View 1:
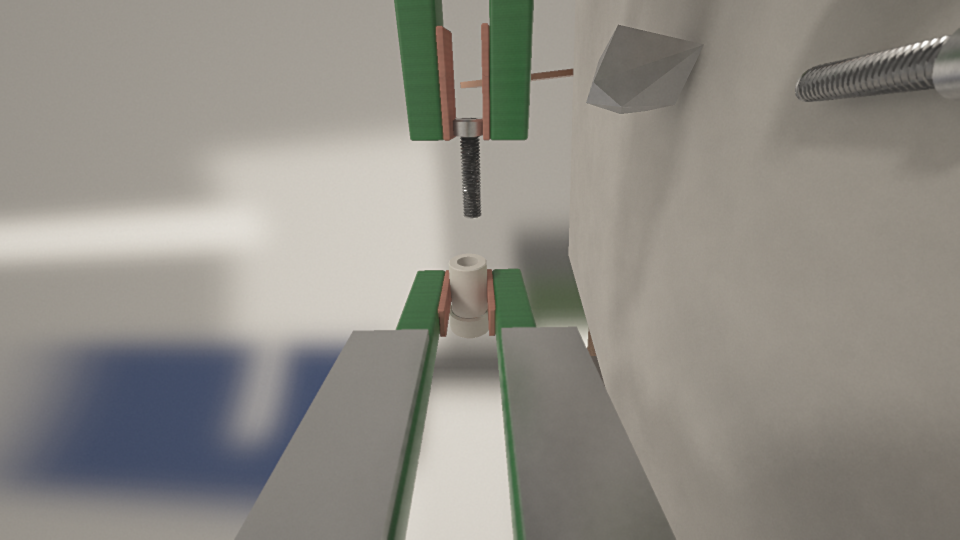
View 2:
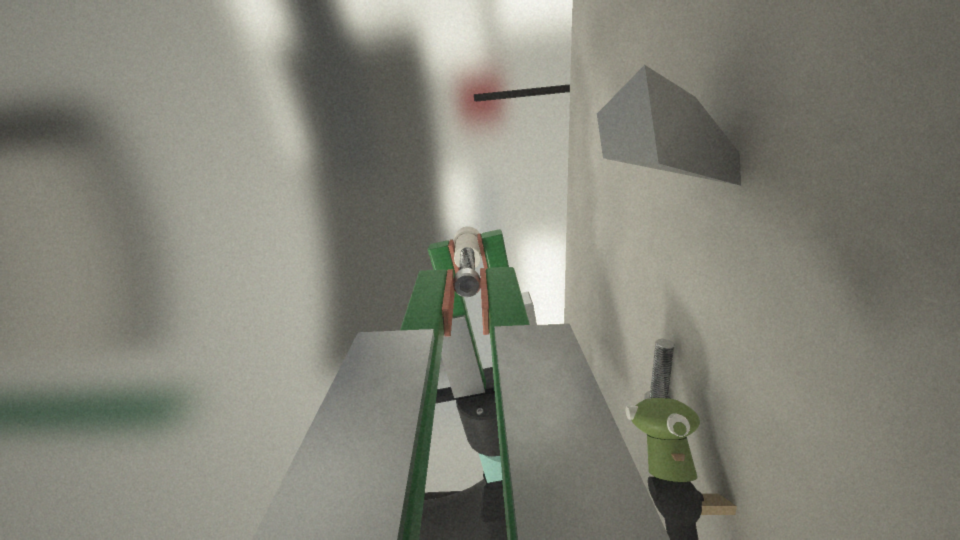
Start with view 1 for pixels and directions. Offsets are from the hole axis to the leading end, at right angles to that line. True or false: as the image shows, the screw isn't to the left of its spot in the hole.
True

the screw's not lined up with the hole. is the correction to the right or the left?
to the left

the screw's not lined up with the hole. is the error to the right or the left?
to the right

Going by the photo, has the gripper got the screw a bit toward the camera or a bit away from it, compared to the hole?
A bit away from the camera, 10.3 mm.

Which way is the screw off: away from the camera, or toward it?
away

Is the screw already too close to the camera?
No
